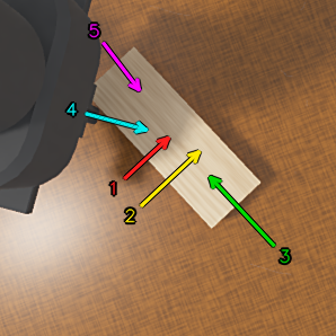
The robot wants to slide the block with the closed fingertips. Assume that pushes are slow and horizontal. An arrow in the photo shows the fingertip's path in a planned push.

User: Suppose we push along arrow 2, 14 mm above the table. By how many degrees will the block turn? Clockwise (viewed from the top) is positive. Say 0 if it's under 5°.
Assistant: -28
